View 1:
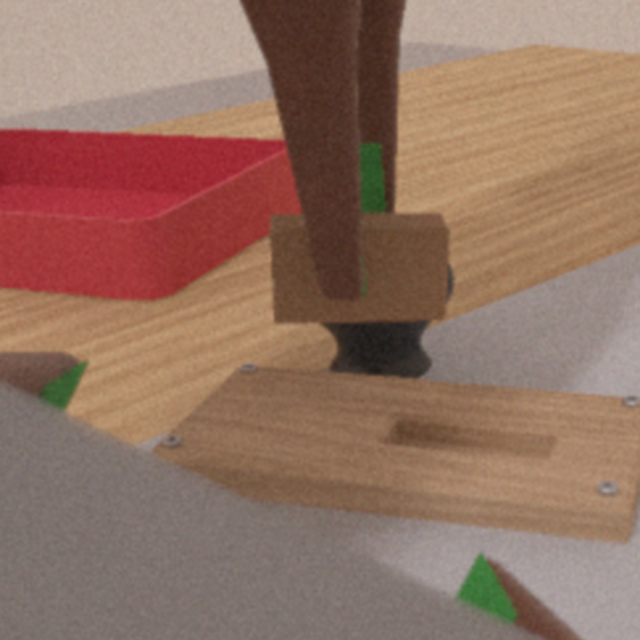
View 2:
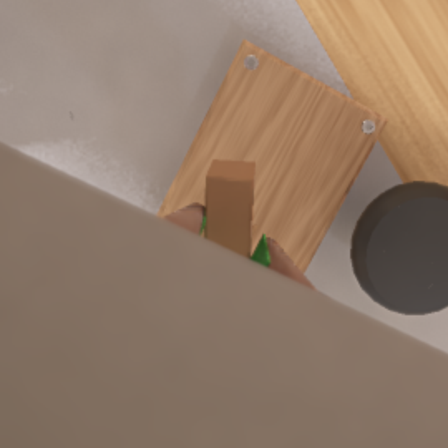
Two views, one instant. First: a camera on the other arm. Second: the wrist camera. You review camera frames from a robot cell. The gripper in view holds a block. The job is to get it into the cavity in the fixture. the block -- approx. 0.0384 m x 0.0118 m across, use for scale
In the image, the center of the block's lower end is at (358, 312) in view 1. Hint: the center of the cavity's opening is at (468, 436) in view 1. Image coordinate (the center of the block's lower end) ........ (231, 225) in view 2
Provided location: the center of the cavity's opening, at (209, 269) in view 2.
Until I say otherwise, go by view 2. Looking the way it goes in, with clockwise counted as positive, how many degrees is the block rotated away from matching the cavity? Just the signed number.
-24
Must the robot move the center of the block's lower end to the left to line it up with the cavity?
yes
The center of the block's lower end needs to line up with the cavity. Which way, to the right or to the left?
left
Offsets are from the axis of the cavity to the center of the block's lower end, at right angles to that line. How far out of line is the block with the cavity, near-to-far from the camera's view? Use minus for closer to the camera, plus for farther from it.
-24.1 mm
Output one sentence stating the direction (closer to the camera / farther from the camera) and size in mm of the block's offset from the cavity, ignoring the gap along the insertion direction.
The block is 24.1 mm closer to the camera.
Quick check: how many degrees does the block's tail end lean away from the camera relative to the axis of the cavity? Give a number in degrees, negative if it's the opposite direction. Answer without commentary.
4
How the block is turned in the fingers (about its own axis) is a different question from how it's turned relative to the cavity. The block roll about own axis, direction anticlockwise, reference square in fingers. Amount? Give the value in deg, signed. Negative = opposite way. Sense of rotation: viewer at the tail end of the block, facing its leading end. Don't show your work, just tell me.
24
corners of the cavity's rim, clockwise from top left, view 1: (396, 416), (557, 431), (546, 458), (379, 441)
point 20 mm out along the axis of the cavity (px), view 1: (466, 358)
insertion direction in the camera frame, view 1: [0.04, 0.88, 0.47]
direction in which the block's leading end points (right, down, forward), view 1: [-0.03, 0.87, 0.49]
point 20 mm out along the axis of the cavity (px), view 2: (205, 289)
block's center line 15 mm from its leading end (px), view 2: (228, 243)
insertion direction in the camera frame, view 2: [-0.11, -0.23, 0.97]
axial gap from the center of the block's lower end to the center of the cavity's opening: 30.4 mm
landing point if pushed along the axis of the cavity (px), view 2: (233, 203)
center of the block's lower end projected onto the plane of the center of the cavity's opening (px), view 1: (367, 432)
